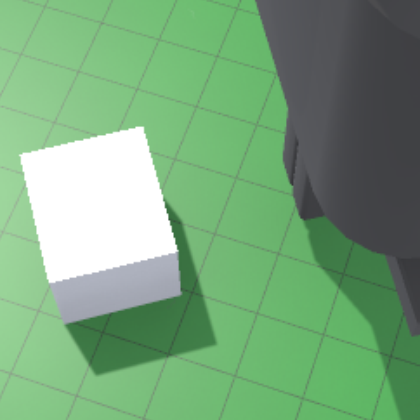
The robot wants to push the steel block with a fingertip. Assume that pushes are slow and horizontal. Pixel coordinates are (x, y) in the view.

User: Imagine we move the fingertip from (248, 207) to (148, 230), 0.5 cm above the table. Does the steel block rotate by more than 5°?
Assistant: No.
